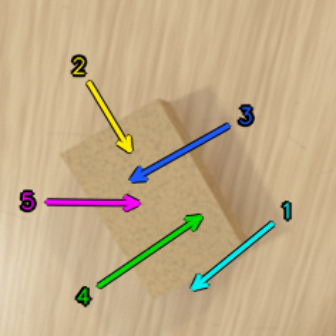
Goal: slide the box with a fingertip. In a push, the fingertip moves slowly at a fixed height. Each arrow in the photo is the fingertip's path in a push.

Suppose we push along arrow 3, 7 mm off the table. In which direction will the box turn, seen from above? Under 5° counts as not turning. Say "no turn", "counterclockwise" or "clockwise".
counterclockwise

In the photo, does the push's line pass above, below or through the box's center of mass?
Above it

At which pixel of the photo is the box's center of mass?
(161, 202)

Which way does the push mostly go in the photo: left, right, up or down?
left

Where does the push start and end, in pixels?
From (227, 126) to (132, 179)
